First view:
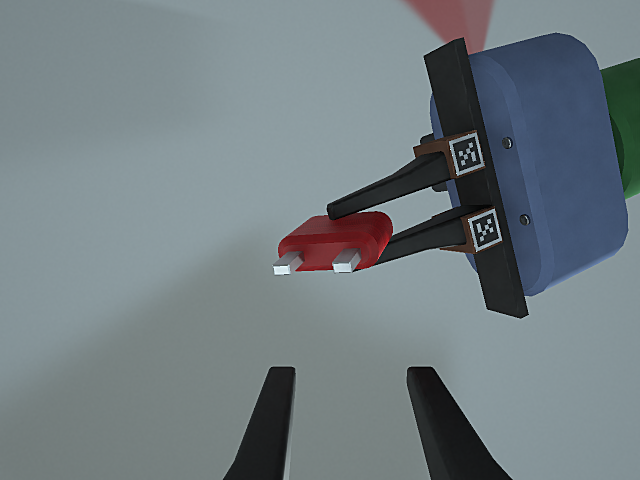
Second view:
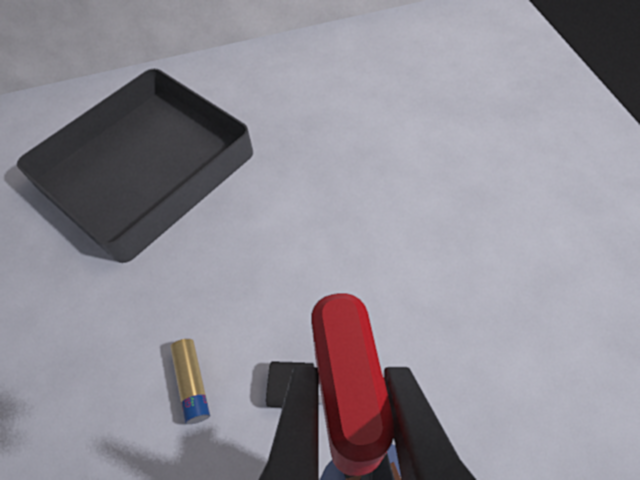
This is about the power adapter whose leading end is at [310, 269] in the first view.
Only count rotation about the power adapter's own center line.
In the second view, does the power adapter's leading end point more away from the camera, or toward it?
away

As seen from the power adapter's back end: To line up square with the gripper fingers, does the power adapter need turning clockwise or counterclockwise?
clockwise

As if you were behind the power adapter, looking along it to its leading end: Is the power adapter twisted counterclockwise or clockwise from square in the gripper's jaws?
counterclockwise
